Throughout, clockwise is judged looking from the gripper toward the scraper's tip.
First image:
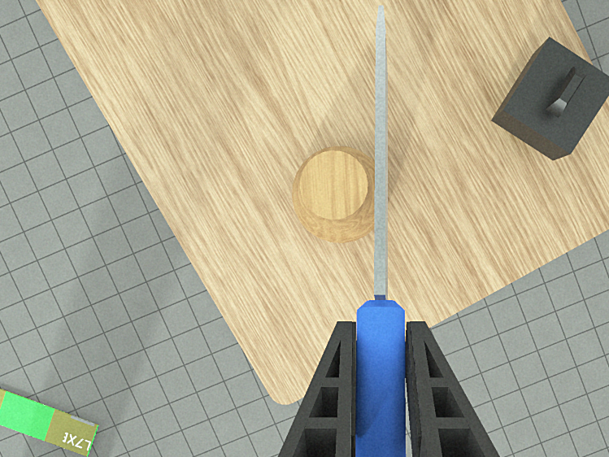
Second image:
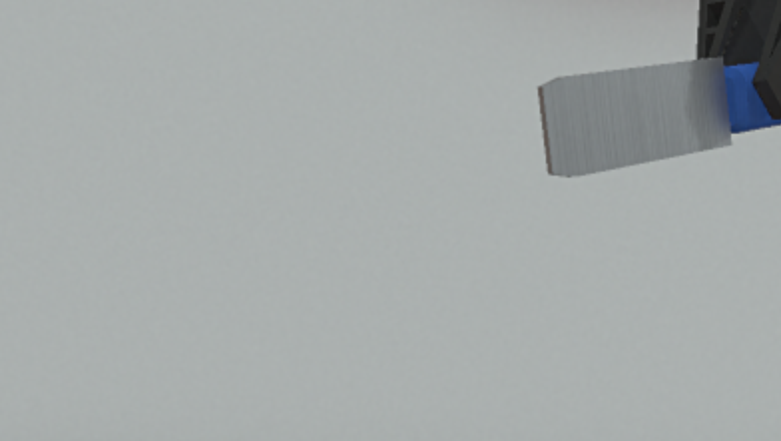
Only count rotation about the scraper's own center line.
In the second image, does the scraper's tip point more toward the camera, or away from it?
Toward
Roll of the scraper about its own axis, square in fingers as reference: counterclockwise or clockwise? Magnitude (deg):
4° counterclockwise
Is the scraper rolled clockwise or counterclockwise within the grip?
Counterclockwise
